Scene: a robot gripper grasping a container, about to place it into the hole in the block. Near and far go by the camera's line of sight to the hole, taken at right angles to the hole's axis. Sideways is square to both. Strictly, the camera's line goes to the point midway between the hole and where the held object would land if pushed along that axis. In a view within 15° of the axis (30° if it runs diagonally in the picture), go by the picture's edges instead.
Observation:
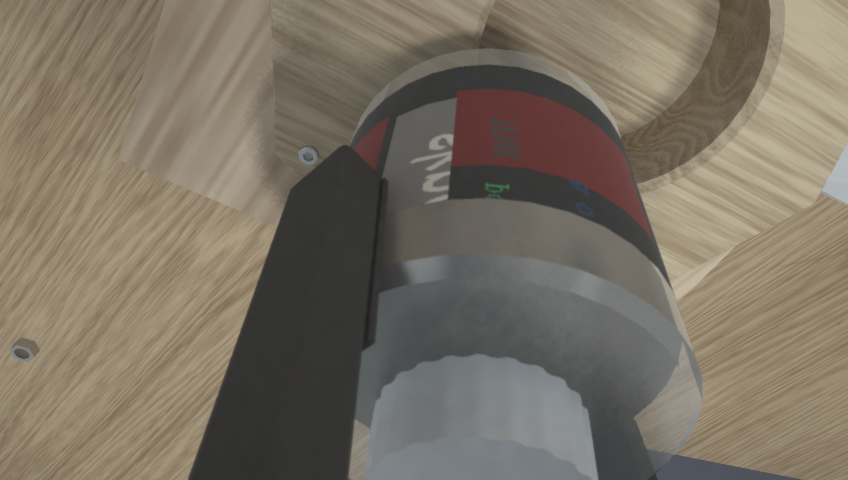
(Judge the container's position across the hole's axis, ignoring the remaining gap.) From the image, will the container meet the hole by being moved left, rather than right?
No
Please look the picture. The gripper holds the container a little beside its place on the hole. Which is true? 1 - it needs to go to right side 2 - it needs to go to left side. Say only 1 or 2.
1
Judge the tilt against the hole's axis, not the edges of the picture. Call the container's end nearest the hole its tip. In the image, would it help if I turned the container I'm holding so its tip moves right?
No
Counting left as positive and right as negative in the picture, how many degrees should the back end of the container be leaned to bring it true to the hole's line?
-7°
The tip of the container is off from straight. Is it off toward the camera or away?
toward
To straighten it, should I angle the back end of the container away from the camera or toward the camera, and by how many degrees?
Toward the camera, 2 degrees
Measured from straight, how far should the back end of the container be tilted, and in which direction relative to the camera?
2°, toward the camera
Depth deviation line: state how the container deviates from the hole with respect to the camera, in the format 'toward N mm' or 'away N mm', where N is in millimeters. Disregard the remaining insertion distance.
away 5.0 mm
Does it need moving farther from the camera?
No.
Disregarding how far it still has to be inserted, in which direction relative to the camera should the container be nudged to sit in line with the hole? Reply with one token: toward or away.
toward
